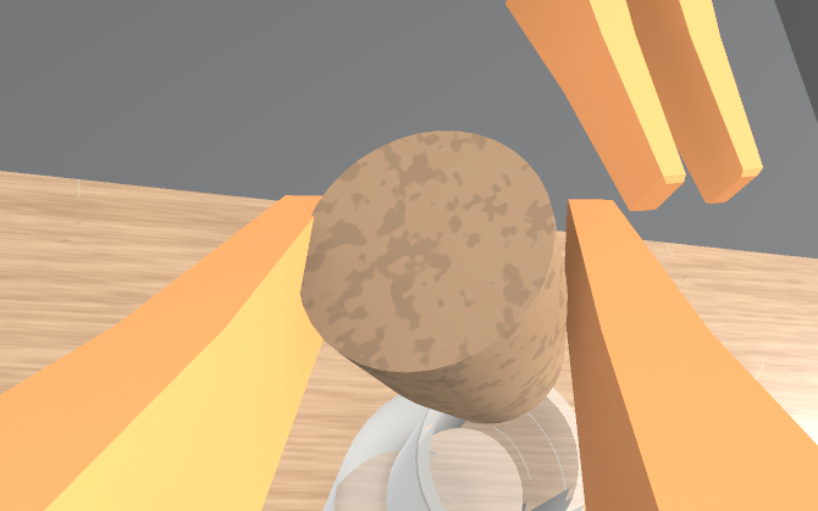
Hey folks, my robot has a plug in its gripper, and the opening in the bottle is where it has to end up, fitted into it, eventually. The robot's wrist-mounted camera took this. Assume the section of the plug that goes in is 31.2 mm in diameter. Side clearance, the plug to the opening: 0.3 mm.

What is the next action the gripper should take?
Tilt the plug's tail end 27° right, pivoting on its leading end. Move the plug 12.4 mm right and 9.1 mm toward the bottom of the picture. Then guide it straight in.
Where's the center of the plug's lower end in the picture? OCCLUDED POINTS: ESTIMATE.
(492, 347)
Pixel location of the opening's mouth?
(505, 456)
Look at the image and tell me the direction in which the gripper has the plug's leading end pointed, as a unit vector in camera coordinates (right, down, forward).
[0.19, 0.55, 0.81]
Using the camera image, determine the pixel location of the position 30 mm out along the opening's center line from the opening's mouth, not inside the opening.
(552, 417)
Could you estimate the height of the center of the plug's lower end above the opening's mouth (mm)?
35.8 mm
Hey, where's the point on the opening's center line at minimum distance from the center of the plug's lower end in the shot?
(563, 407)
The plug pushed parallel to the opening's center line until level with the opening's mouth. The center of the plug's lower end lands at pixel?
(448, 406)
